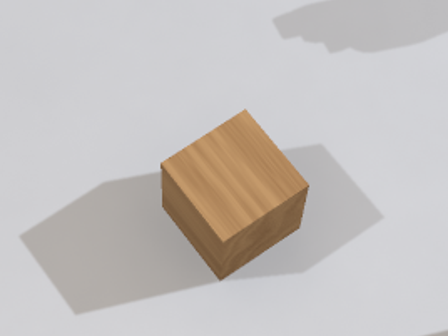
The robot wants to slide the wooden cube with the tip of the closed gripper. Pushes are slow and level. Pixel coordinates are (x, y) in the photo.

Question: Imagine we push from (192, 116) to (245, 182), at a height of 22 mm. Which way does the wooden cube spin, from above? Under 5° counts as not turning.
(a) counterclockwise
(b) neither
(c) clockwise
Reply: c
